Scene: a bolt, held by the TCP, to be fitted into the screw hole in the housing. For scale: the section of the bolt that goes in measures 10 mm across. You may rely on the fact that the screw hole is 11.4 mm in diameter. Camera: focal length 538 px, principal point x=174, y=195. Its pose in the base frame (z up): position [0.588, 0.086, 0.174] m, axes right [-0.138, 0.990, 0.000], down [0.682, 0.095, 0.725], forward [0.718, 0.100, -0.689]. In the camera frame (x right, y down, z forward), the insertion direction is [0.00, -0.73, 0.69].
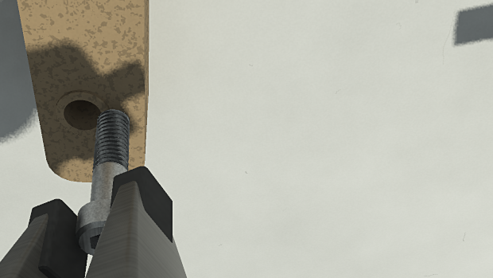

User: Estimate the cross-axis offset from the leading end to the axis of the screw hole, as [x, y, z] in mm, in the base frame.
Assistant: [-0.3, -9.3, 0.0]
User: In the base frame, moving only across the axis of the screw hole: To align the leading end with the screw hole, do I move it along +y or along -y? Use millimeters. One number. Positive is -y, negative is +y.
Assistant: +9.3
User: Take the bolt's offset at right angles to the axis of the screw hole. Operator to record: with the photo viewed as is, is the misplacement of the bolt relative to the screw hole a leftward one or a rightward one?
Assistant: Rightward
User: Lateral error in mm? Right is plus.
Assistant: 9.3 mm
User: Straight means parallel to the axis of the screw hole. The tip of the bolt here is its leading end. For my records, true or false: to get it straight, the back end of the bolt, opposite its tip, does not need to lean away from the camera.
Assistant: True
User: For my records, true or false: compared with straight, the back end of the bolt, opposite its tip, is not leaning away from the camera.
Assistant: False
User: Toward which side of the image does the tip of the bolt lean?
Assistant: Left
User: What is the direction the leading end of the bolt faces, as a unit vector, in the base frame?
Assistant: [-0.05, -0.04, -1.00]
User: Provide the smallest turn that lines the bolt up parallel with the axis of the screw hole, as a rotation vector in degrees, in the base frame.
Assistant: [2, -3, 0]
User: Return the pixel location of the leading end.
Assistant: x=113, y=120
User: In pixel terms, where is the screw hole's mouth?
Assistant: x=82, y=115
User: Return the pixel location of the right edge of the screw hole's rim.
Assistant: x=101, y=118
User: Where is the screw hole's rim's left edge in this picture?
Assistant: x=63, y=112
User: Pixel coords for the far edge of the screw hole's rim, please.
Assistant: x=80, y=129
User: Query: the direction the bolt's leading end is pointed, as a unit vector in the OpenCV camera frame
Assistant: [-0.03, -0.76, 0.65]
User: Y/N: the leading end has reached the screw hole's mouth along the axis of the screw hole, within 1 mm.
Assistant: Yes
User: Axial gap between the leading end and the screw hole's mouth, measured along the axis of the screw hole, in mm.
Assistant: 0.4 mm
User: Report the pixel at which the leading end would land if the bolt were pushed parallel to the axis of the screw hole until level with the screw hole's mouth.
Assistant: x=113, y=119
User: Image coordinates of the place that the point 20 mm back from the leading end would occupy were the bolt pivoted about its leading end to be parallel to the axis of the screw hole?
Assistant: x=107, y=166
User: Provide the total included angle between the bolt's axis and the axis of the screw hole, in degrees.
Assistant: 4
